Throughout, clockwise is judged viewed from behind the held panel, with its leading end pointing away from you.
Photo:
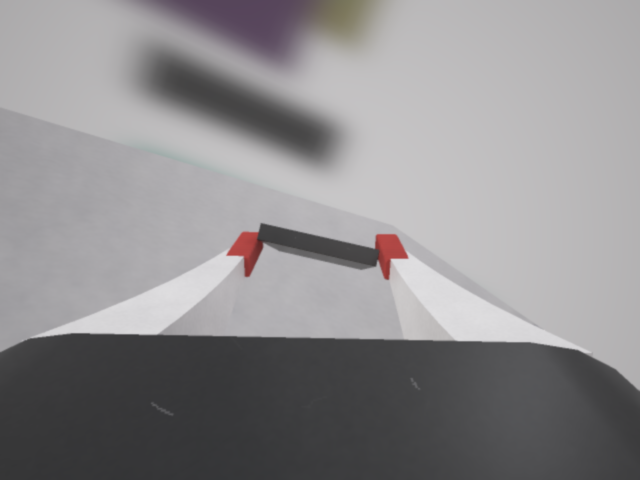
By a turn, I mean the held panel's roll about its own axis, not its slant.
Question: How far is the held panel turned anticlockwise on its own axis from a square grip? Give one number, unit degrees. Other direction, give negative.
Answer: -11.9
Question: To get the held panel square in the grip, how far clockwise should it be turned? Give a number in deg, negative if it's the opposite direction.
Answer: -11.9
